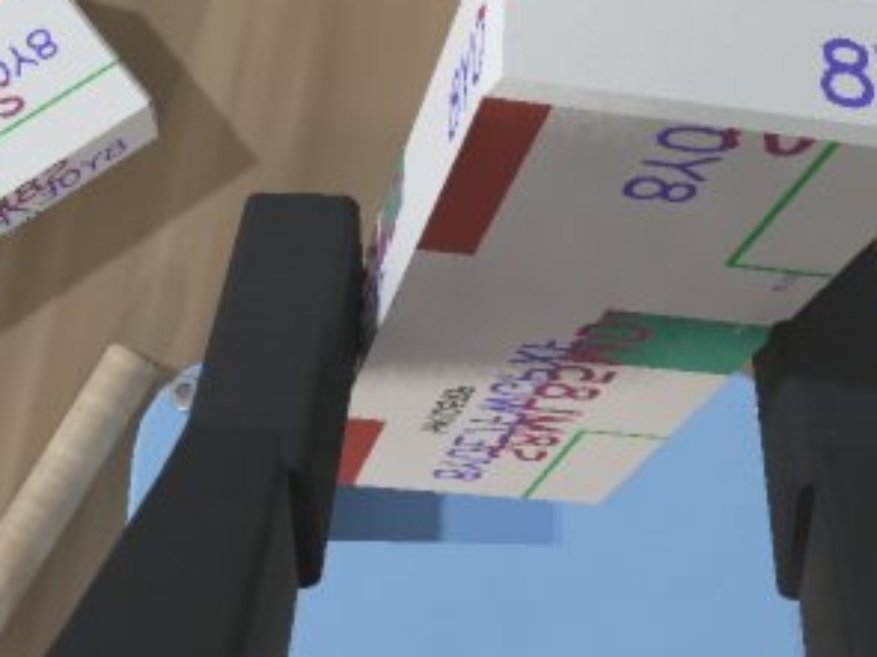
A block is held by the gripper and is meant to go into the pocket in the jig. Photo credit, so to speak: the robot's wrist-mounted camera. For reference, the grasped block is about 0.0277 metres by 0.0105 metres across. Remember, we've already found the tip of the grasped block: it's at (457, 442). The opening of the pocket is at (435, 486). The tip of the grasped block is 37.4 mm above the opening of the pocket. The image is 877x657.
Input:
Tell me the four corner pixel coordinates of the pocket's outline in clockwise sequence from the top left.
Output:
(308, 428), (564, 435), (563, 545), (301, 539)
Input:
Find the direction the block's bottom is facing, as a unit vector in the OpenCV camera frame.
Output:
[-0.25, 0.40, 0.88]
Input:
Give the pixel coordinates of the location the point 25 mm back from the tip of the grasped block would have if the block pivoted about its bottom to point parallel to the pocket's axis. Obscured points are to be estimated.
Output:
(472, 370)
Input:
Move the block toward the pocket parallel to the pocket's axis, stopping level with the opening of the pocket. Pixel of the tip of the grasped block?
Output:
(442, 518)
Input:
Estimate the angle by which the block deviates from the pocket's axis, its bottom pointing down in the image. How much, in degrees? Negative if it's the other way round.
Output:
+3
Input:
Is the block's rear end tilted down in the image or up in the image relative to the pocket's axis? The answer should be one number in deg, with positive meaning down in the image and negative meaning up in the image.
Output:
-3
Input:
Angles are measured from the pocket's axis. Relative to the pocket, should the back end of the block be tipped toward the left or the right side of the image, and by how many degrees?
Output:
Toward the left side, 8 degrees
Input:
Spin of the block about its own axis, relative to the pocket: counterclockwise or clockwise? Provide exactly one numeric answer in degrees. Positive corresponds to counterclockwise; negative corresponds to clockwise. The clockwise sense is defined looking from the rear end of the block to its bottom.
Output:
-1
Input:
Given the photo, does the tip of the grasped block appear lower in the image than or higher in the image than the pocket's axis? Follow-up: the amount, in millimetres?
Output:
3.7 mm lower
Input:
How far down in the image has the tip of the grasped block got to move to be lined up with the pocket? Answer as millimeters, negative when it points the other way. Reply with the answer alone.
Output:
-3.7
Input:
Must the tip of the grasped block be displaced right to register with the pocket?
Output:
No
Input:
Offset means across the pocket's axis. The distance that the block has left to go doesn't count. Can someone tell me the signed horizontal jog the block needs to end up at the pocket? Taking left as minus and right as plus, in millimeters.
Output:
-0.9 mm
